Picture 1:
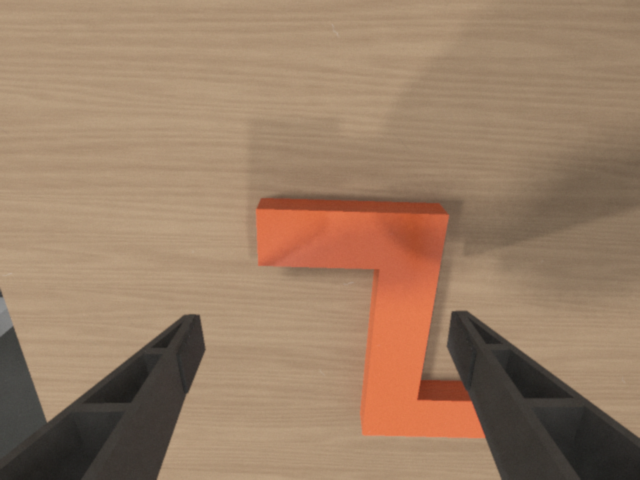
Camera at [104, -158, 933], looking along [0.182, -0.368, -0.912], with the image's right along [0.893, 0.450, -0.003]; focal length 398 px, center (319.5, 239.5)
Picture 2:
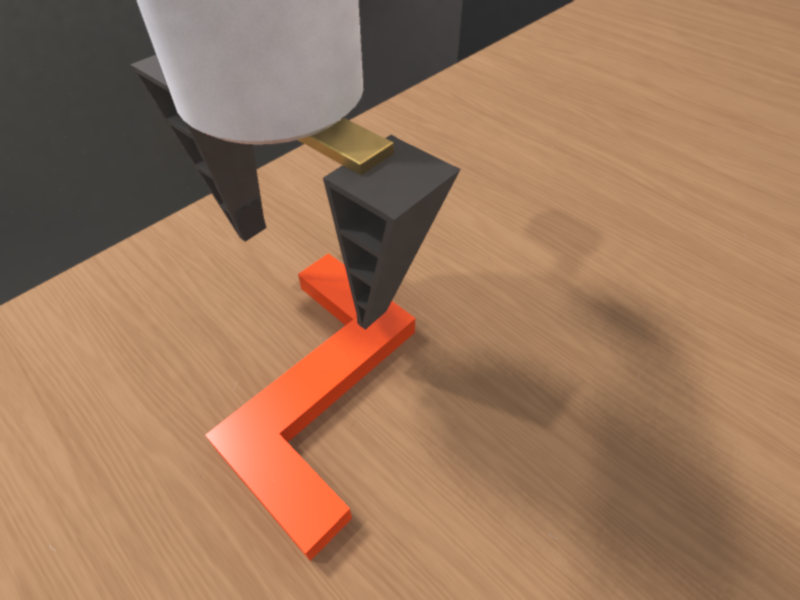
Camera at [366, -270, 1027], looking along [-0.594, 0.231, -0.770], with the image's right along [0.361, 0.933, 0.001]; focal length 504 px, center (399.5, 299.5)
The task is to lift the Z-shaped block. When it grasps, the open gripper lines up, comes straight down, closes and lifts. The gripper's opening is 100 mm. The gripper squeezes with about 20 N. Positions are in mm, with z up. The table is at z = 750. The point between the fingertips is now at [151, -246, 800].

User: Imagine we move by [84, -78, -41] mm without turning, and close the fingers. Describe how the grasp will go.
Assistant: A finger hits the Z-shaped block on the way in.

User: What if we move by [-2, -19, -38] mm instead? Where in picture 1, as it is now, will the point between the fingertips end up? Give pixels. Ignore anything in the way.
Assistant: [303, 310]

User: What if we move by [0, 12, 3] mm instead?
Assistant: [339, 313]
